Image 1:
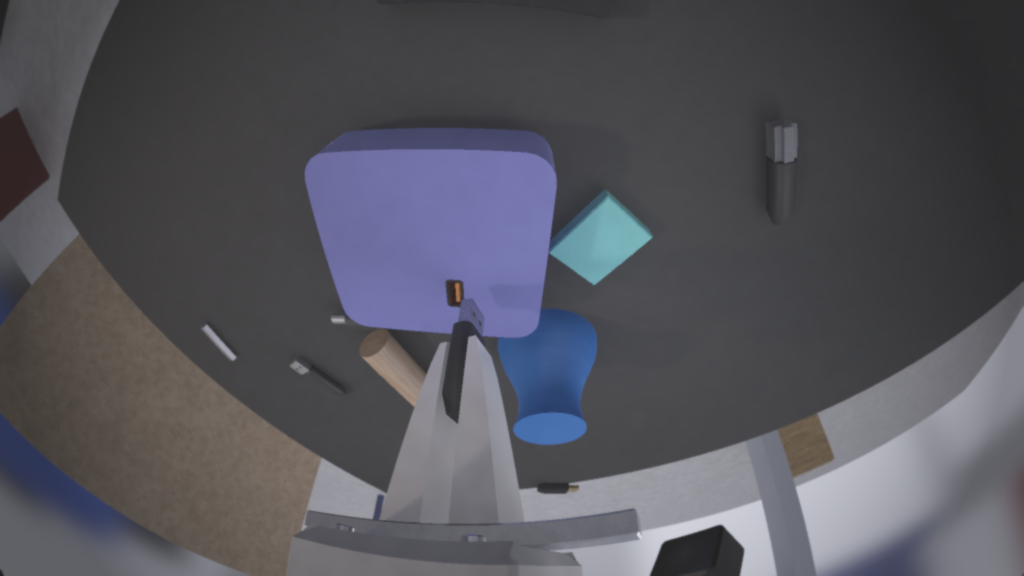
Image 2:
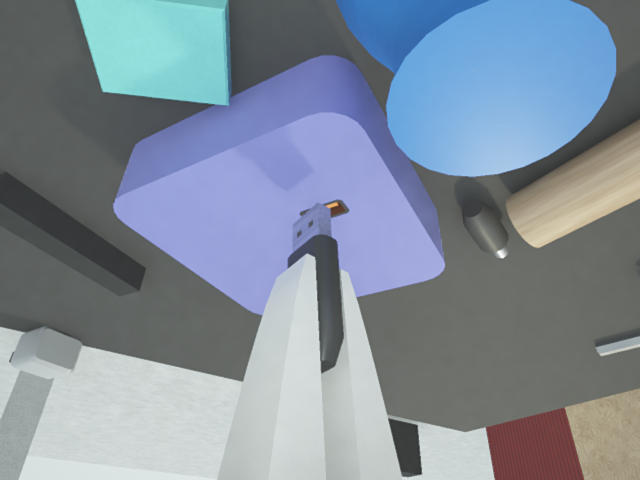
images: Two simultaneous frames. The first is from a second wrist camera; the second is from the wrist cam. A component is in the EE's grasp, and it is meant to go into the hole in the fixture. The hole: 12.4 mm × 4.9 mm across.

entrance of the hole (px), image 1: (455, 293)
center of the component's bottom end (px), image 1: (473, 308)
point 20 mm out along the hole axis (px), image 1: (446, 331)
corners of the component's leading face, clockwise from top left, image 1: (461, 299), (471, 297), (484, 317), (474, 319)
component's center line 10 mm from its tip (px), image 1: (470, 329)
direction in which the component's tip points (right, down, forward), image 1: [0.03, -0.70, 0.71]
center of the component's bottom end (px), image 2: (311, 216)
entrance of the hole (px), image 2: (324, 212)
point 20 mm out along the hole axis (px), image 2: (323, 268)
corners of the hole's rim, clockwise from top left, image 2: (302, 213), (338, 201), (346, 210), (310, 222)
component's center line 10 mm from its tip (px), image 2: (311, 244)
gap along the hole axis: 7.3 mm
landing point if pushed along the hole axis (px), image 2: (311, 196)
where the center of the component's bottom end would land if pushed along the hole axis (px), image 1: (475, 295)

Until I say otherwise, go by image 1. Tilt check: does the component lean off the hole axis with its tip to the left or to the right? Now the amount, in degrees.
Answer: left, 1.2°

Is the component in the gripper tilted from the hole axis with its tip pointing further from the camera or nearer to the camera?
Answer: nearer

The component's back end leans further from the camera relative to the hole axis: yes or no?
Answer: yes

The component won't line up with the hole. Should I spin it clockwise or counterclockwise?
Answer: Spin it 23.1° clockwise.

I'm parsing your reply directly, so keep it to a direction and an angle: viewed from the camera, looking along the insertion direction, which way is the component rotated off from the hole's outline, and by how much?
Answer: counterclockwise 23.1°

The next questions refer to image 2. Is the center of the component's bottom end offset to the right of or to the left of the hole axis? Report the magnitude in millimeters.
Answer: left, 3.8 mm

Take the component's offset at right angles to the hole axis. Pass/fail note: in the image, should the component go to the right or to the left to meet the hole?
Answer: To the right

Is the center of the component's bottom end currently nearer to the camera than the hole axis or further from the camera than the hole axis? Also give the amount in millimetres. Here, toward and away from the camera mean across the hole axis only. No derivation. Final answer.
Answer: nearer, 7.2 mm

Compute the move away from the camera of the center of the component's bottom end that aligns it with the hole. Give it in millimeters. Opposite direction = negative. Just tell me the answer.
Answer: 7.2
